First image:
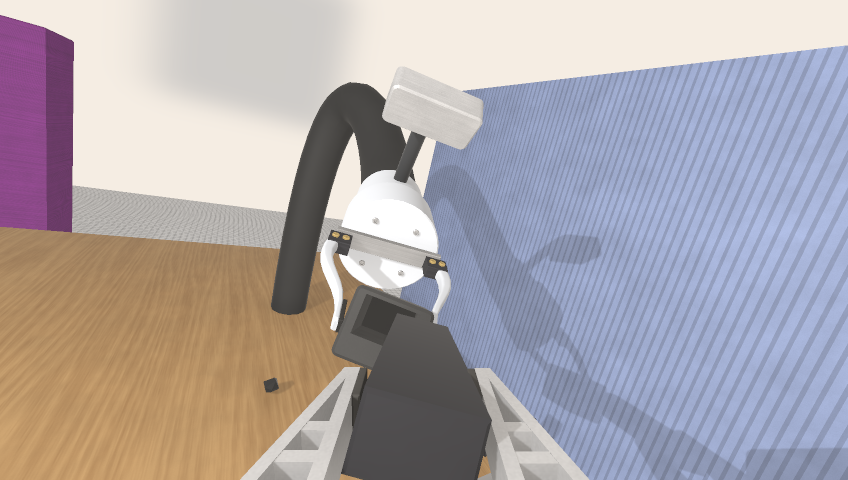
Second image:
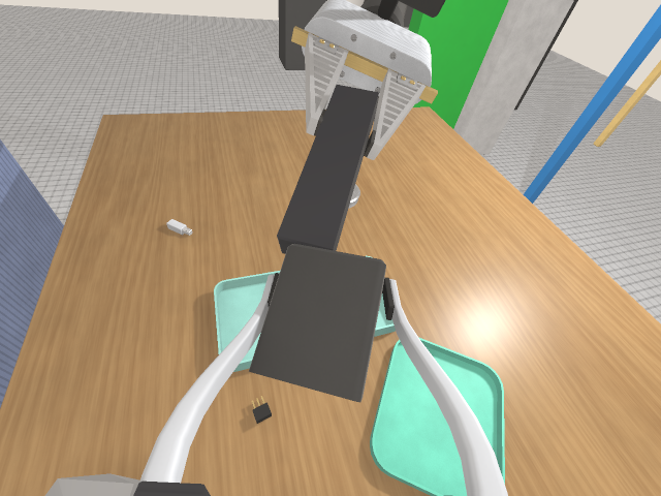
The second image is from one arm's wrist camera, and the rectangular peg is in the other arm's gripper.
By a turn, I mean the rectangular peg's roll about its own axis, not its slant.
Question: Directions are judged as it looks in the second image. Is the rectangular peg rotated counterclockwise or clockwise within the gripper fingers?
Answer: Counterclockwise
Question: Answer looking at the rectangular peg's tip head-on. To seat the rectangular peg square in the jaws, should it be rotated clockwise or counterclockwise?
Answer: Clockwise
